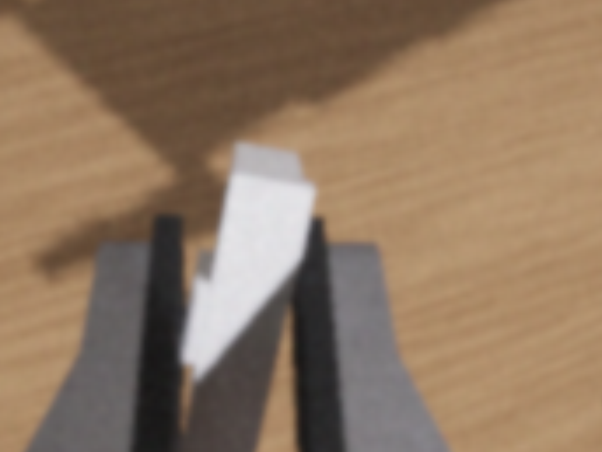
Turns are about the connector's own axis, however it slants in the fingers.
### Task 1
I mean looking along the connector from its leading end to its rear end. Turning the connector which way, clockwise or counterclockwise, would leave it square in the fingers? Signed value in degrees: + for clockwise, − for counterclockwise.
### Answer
10

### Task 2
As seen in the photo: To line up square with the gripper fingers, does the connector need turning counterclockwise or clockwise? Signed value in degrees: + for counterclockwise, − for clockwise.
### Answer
10

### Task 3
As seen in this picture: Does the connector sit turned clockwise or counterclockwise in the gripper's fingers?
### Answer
Clockwise

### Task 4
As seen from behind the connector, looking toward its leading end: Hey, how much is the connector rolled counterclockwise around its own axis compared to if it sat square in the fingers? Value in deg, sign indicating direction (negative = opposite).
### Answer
-10
